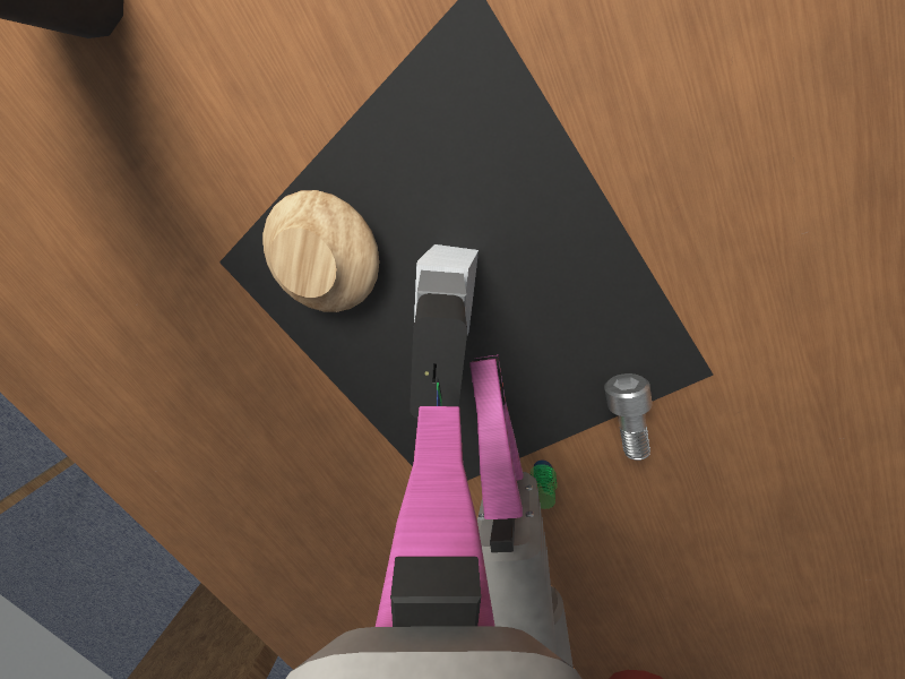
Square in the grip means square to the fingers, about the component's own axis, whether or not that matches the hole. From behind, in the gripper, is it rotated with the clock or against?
against
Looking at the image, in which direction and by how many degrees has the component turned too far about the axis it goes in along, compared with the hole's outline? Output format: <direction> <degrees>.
counterclockwise 13
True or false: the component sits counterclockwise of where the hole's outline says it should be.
True.
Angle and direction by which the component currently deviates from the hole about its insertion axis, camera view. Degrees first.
13° counterclockwise
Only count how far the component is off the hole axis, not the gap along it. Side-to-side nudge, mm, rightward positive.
-2.5 mm
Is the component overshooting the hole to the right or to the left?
right
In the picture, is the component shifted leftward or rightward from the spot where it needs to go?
It's shifted rightward.
